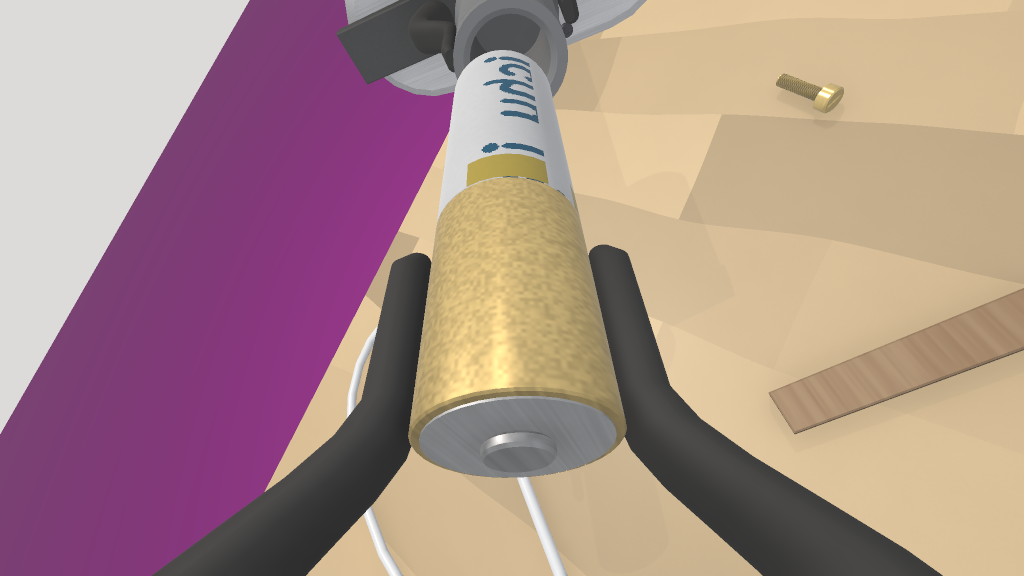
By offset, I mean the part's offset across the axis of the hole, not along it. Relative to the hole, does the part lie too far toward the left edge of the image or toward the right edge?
It lies too far toward the left edge.

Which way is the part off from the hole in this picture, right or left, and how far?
Left, 2 mm

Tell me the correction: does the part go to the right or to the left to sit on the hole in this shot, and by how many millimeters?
To the right, 2 millimeters

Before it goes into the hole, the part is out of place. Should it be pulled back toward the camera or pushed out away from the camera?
Pushed out

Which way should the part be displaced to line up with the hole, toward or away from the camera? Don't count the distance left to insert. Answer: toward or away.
away

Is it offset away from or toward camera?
Toward
